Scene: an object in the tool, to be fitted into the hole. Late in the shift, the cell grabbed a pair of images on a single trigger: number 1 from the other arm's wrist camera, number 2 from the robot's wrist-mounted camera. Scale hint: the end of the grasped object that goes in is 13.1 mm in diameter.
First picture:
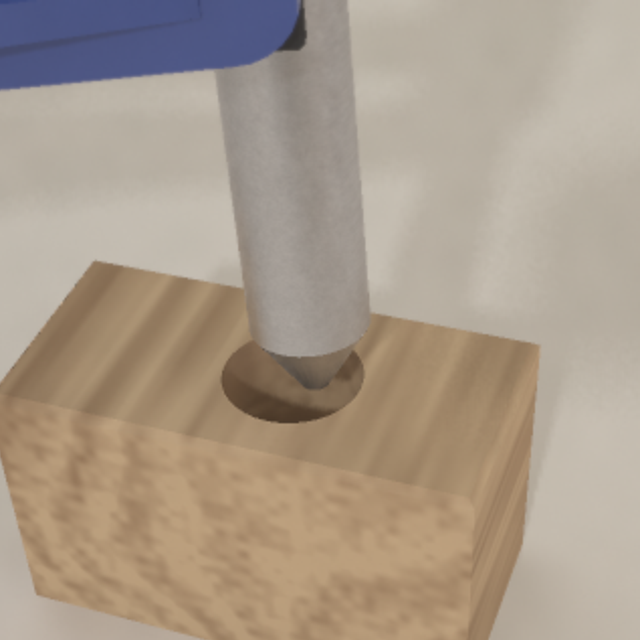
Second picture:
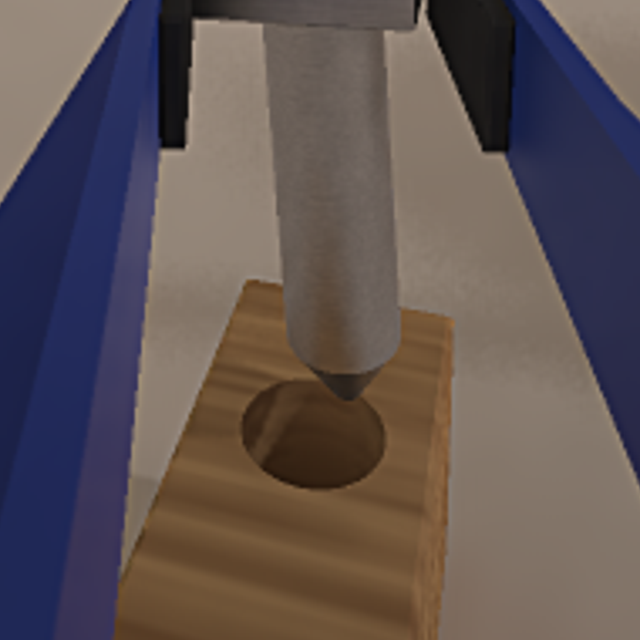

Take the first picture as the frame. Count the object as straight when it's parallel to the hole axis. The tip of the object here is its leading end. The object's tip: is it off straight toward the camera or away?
Toward, by 5°.
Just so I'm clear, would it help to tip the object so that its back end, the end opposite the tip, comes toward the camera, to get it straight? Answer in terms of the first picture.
Yes
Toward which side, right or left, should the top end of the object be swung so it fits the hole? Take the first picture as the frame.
right
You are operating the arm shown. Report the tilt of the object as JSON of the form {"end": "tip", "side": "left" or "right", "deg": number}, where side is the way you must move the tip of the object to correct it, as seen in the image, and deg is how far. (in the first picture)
{"end": "tip", "side": "left", "deg": 3}
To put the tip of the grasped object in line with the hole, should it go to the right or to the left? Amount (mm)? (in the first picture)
left, 3 mm
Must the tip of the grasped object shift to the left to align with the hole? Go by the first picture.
yes
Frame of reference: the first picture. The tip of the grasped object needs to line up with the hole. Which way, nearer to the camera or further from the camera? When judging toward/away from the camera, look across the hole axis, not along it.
further
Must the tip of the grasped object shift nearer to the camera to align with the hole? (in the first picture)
no
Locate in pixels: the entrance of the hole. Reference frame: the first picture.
(292, 375)
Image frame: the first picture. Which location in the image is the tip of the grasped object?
(315, 381)
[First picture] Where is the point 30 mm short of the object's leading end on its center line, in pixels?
(290, 131)
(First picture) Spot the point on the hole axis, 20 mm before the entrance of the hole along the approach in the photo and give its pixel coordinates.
(283, 228)
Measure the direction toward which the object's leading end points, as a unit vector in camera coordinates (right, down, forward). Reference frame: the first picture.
[0.10, 0.76, 0.64]
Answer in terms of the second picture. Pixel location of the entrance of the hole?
(313, 430)
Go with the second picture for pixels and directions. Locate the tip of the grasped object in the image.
(347, 390)
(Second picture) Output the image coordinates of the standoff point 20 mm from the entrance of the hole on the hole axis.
(315, 267)
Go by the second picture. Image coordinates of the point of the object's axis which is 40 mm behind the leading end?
(325, 72)
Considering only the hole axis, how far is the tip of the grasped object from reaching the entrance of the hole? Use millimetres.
3 mm
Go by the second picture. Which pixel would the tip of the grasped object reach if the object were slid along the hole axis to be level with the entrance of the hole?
(346, 411)
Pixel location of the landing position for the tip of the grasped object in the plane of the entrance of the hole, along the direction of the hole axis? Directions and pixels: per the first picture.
(316, 399)
